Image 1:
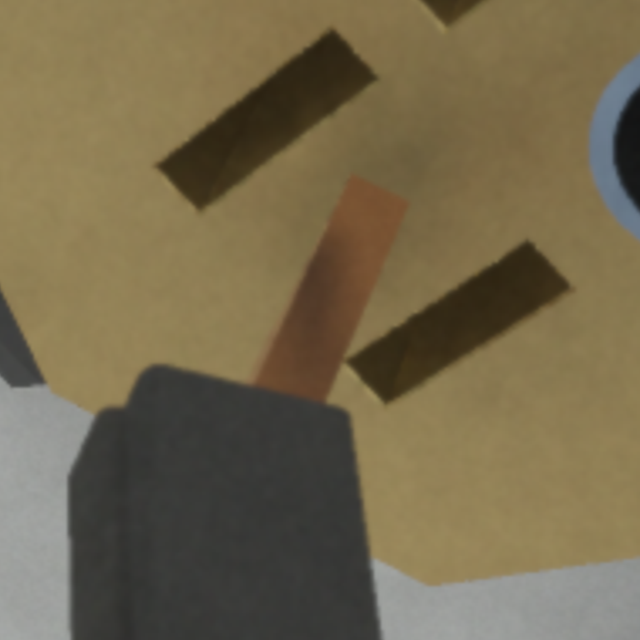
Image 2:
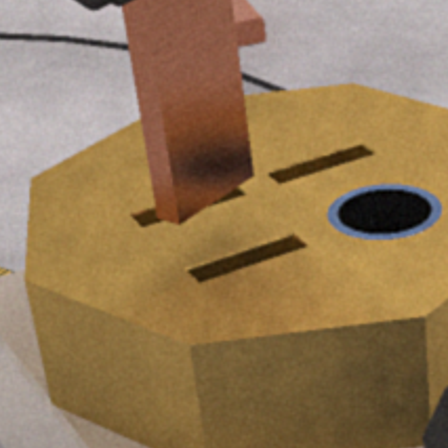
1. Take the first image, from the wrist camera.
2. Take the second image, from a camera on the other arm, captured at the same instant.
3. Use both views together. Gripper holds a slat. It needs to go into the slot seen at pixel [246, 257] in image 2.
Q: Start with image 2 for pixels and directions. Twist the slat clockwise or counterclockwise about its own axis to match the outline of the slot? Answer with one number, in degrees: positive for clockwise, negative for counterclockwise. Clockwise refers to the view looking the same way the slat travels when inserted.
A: 23.9

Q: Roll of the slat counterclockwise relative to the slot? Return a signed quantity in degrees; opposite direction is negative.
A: 23.9

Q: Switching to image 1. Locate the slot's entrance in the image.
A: (454, 327)

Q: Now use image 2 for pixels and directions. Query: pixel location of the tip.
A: (206, 197)

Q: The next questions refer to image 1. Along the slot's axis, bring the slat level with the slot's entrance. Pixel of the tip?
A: (351, 237)

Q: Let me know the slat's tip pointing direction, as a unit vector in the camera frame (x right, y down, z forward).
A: [0.31, -0.59, 0.74]

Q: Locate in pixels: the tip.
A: (331, 281)

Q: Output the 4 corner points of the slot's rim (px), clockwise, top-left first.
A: (343, 363), (528, 242), (571, 289), (385, 407)

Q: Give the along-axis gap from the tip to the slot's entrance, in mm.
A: 7.2 mm

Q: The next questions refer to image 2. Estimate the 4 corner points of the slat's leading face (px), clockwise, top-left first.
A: (157, 219), (232, 170), (254, 176), (179, 226)

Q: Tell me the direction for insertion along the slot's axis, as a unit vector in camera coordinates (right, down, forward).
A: [0.05, 0.79, 0.61]

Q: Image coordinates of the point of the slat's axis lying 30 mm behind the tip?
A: (183, 40)

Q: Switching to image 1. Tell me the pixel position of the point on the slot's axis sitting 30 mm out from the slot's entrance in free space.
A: (379, 538)

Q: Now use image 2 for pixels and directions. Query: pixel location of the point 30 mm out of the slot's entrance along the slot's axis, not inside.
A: (227, 101)

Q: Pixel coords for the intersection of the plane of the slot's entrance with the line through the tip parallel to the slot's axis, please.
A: (211, 232)

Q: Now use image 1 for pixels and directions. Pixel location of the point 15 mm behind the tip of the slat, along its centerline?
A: (286, 383)

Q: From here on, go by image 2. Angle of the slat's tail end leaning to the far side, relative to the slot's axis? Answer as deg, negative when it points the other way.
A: -0.2

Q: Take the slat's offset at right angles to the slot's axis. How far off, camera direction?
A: 10.6 mm too far from the camera.

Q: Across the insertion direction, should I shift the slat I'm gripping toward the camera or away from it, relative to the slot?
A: I should shift it toward the camera.
